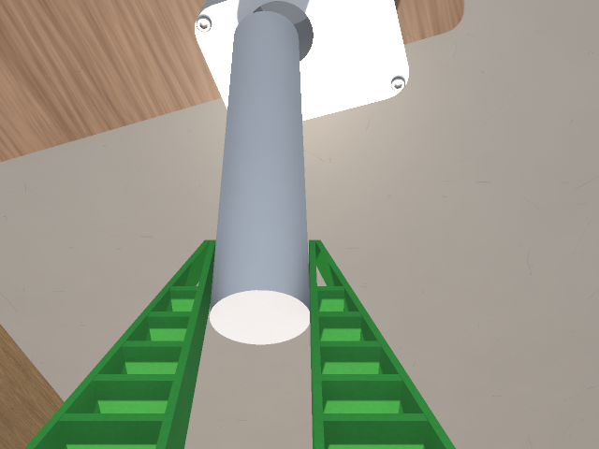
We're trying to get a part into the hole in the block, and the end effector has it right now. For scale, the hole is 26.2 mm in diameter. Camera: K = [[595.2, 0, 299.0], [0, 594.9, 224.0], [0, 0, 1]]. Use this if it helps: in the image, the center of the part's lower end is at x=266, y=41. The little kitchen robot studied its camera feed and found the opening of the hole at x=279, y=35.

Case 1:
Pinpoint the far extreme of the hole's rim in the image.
x=272, y=66

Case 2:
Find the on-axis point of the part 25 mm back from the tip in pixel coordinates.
x=265, y=81

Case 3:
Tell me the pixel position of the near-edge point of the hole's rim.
x=286, y=2

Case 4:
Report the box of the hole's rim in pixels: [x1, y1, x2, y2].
[245, 1, 313, 67]

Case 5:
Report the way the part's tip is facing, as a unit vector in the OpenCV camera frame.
[-0.02, -0.75, 0.66]

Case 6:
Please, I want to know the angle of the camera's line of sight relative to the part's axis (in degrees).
32

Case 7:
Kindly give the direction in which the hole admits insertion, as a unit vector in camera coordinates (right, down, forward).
[0.05, -0.63, 0.77]

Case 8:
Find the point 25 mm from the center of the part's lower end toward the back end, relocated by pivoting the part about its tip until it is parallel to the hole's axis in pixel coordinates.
x=259, y=70

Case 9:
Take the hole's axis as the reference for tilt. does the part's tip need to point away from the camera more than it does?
yes

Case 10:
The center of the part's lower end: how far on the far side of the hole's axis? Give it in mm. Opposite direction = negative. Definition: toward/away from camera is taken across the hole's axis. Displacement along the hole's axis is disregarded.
-0.4

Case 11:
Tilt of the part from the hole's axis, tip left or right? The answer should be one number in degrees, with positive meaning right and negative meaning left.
-6

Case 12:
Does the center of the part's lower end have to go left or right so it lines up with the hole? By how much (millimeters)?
4.4 mm right
